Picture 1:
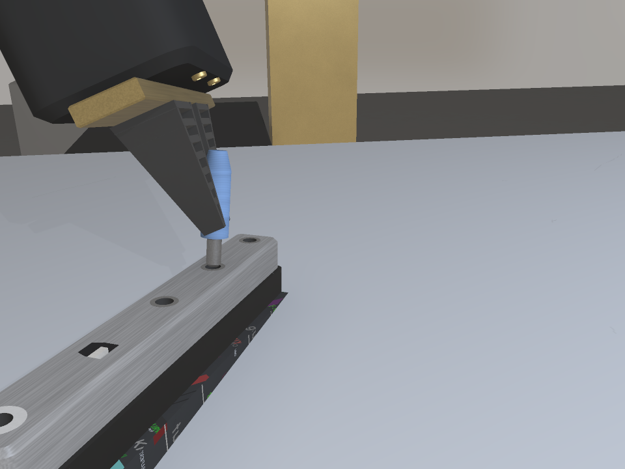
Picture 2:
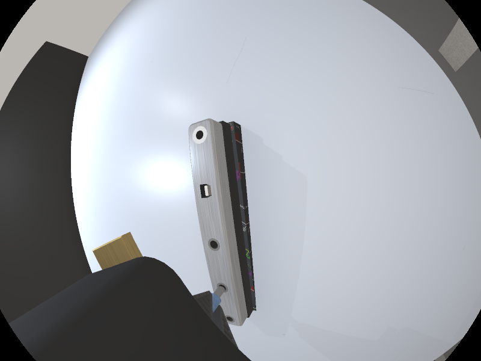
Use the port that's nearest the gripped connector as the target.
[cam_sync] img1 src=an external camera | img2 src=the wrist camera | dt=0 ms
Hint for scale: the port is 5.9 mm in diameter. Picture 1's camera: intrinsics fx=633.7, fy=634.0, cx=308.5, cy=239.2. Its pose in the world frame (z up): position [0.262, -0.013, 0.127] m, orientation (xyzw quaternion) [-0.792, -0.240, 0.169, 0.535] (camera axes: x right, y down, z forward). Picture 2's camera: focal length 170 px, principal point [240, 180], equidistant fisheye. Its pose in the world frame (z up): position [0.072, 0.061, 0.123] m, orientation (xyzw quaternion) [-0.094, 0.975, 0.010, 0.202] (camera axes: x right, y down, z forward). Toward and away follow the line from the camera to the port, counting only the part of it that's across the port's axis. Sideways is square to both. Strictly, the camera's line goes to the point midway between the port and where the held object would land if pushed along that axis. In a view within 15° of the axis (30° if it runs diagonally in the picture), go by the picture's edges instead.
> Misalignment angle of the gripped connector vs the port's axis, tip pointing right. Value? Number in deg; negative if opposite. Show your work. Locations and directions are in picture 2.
Tip at [222, 288]
10 mm back along its center line: [215, 297]
If it were straight, that would be at [215, 295]
The difference has a component of 0.8 px right
At about 1.45 px/mm, that's 0.8 / 1.45 = 0.6 mm
Its back end leans asin(0.6 / 10) = 3° that way, so its tip points left
So: -3
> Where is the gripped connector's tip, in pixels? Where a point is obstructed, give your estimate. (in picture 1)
[213, 265]
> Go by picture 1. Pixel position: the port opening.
[213, 266]
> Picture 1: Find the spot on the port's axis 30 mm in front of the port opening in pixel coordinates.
[210, 187]
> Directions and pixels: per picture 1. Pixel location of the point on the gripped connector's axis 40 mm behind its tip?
[217, 157]
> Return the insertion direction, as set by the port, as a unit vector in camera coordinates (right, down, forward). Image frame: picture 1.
[-0.02, 0.96, 0.29]
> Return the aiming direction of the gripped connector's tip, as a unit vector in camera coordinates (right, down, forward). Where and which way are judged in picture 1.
[-0.07, 0.98, 0.19]
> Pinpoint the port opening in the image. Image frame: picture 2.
[222, 287]
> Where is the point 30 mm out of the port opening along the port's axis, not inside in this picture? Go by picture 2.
[199, 313]
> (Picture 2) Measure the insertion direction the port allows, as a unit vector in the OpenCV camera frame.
[0.39, -0.07, 0.92]
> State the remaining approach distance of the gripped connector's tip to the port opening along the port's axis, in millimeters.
0.4 mm
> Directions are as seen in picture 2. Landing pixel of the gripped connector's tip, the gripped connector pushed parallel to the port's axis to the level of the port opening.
[222, 287]
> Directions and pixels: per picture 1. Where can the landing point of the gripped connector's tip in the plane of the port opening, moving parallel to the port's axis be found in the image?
[213, 266]
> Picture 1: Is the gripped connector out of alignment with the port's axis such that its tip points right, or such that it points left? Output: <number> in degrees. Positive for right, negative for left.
-4
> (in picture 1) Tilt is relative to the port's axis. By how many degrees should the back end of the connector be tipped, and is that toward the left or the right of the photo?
4°, toward the left.
